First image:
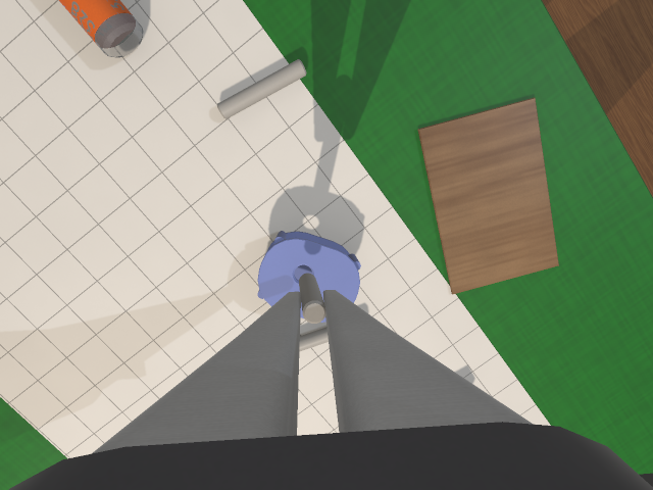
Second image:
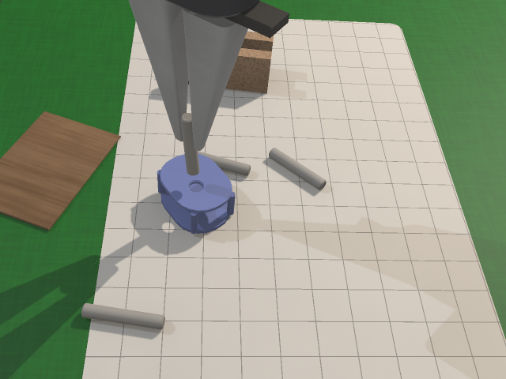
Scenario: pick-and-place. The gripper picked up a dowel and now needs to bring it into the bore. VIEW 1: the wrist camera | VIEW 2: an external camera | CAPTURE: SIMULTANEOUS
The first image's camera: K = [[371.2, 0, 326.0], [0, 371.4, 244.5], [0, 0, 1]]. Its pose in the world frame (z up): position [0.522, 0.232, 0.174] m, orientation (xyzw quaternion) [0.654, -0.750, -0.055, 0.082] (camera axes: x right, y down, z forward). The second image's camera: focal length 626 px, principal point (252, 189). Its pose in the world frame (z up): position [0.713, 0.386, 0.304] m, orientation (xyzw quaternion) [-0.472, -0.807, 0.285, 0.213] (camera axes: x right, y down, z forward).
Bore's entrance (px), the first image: (303, 274)
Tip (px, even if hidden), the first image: (307, 281)
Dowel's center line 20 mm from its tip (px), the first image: (309, 291)
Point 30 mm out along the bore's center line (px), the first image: (302, 292)
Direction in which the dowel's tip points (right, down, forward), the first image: [-0.10, -0.13, 0.99]
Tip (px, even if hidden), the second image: (193, 171)
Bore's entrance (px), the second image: (195, 186)
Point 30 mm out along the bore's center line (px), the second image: (196, 155)
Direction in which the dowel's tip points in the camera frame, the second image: [0.00, 0.65, 0.76]
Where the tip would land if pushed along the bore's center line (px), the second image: (193, 184)
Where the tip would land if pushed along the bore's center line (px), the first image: (307, 274)
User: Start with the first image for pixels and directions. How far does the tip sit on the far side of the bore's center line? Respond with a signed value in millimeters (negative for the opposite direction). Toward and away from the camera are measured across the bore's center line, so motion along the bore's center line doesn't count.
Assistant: 0.0
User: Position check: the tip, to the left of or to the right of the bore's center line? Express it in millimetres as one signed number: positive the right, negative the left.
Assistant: 2.2
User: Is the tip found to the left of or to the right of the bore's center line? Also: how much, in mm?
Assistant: 2.2 mm right
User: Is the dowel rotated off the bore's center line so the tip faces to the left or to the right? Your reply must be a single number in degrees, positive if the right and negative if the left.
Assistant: -3
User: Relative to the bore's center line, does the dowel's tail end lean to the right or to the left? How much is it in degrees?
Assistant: 3 deg right
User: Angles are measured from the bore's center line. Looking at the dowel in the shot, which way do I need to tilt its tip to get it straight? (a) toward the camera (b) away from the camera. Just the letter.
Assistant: a
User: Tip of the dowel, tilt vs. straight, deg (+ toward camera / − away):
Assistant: -3°
